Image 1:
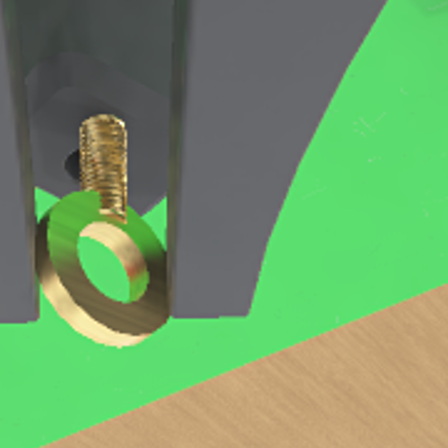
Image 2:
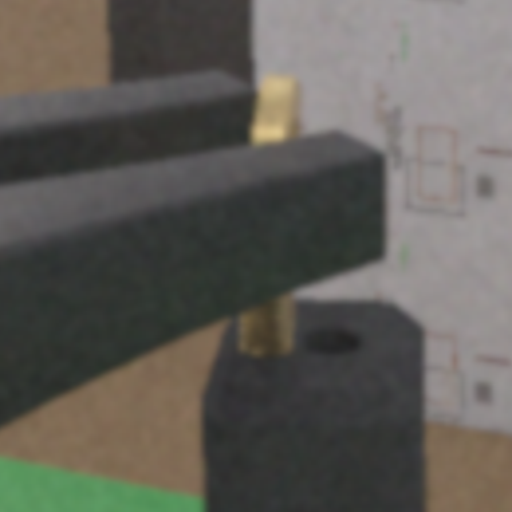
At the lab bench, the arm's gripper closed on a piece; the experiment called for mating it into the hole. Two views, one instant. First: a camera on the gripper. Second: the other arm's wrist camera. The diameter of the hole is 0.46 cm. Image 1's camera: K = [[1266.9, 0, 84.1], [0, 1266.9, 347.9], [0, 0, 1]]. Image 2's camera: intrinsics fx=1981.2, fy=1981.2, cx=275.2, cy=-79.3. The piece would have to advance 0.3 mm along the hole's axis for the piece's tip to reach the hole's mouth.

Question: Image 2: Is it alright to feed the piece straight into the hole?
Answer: Not yet. Swing the piece's back end 4.4° left, pivoting on its tip. Shift the piece 5.0 mm right and 1.7 mm away from the camera. Then guide it straight in.
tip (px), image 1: (102, 128)
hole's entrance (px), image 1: (90, 167)
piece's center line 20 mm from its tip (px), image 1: (104, 324)
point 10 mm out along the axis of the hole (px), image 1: (91, 252)
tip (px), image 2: (265, 347)
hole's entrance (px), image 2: (331, 340)
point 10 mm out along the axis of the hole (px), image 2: (329, 218)
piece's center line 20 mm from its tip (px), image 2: (280, 93)
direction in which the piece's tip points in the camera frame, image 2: [-0.06, 0.98, 0.20]
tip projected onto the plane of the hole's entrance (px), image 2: (265, 351)
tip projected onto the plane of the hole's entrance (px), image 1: (102, 126)
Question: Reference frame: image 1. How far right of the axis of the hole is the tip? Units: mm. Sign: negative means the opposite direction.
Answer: 1.2
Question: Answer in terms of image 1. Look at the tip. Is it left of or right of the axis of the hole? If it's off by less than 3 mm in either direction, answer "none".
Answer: none
